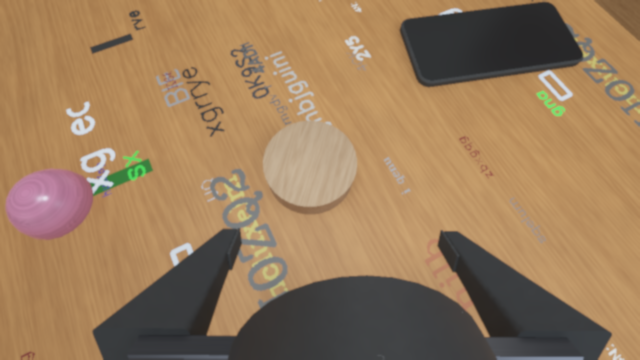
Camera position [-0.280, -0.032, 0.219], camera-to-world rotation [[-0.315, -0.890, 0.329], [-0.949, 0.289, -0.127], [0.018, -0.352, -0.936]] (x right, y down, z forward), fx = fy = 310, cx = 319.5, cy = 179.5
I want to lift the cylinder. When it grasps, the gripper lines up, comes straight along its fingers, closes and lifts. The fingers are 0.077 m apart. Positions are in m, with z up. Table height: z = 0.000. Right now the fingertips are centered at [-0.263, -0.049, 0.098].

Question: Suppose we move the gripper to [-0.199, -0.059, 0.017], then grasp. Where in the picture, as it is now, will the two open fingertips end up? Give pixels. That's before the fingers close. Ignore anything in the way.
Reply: [259, 167] and [367, 168]

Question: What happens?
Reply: It's held firmly, and lifts cleanly.

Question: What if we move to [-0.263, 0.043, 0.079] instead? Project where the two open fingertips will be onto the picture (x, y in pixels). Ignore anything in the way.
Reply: [30, 314] and [219, 315]

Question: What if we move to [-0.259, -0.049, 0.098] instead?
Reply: [239, 226] and [434, 228]

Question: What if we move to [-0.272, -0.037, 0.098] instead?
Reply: [215, 267] and [420, 269]

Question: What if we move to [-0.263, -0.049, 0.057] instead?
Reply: [258, 250] and [408, 252]

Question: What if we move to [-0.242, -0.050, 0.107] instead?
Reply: [226, 178] and [424, 180]

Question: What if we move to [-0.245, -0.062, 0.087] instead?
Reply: [266, 193] and [437, 195]

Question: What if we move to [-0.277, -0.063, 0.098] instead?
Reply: [286, 259] and [488, 261]

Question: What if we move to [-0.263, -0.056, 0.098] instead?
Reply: [258, 230] and [454, 232]
